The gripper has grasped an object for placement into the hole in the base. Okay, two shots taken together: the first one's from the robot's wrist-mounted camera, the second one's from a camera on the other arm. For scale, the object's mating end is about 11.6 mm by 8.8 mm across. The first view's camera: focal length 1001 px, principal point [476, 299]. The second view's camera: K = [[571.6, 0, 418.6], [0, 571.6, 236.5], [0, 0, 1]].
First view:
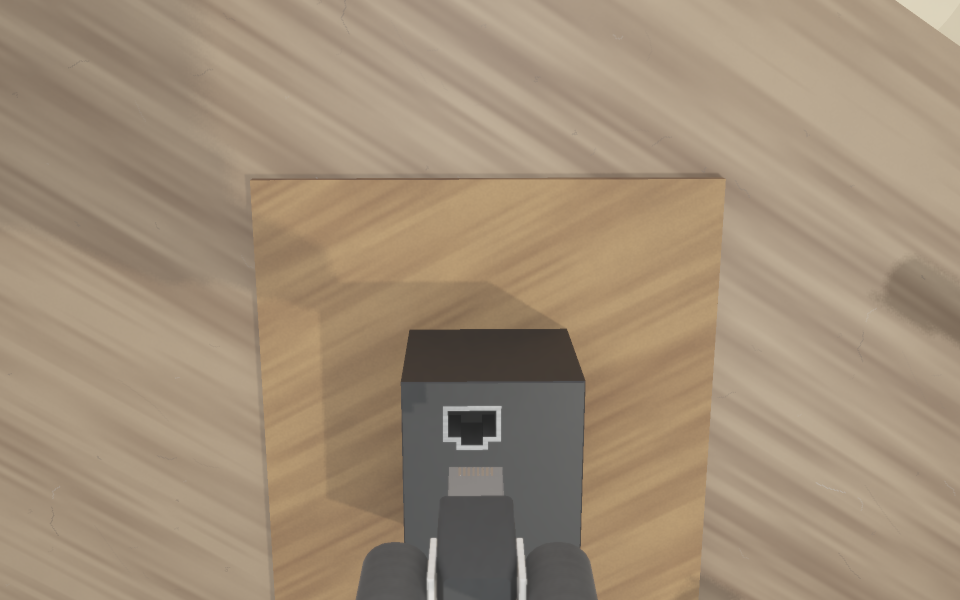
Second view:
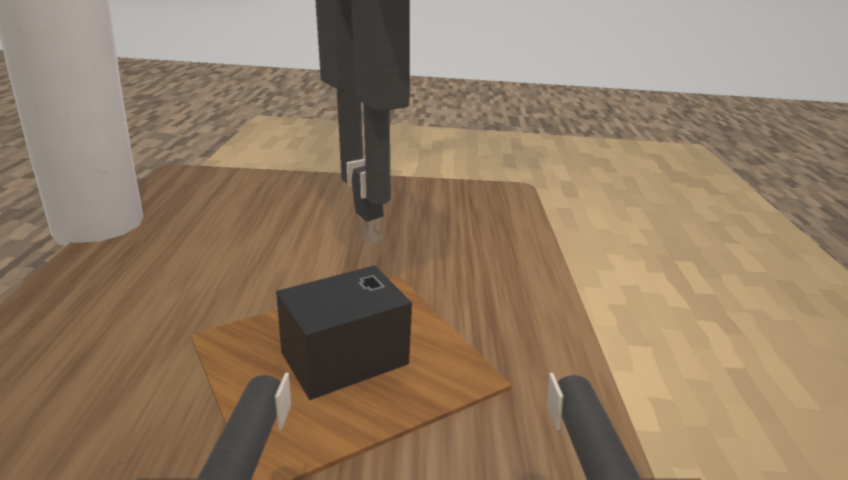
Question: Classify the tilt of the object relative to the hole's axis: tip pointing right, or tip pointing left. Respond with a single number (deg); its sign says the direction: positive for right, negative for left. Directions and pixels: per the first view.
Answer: 1
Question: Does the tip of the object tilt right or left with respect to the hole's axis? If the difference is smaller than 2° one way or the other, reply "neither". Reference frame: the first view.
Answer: neither
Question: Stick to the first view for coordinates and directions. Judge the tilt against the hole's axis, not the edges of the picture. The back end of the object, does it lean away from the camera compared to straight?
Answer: Yes
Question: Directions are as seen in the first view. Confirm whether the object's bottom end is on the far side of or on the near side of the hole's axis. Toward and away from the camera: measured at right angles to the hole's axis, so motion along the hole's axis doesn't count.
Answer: Far side
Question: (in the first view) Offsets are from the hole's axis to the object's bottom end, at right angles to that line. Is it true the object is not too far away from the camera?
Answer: No
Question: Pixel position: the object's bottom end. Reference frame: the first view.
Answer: [475, 479]
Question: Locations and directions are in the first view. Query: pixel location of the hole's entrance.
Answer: [472, 423]
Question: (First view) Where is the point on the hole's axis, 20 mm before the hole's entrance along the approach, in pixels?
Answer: [473, 457]
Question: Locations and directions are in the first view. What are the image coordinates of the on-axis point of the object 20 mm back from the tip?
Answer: [476, 532]
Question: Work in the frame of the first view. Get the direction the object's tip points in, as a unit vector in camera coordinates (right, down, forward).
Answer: [-0.01, -0.36, 0.93]
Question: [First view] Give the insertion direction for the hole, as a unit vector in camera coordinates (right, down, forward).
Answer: [-0.02, -0.26, 0.96]
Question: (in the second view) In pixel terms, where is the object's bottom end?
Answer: [371, 237]
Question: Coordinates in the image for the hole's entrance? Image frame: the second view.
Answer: [372, 282]
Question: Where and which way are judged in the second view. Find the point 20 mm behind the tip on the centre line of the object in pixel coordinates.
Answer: [368, 206]
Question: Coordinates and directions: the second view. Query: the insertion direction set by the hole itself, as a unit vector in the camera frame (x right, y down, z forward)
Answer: [-0.05, 0.88, 0.47]
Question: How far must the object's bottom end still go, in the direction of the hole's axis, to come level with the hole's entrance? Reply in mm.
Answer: 30 mm
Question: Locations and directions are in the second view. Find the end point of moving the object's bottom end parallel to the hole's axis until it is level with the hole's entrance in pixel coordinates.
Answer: [371, 283]
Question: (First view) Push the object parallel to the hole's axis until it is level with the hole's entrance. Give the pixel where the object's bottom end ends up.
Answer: [473, 426]
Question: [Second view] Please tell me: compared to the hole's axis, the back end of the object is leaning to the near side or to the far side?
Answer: Near side
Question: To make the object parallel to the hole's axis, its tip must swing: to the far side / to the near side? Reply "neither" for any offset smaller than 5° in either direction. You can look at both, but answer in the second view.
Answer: neither
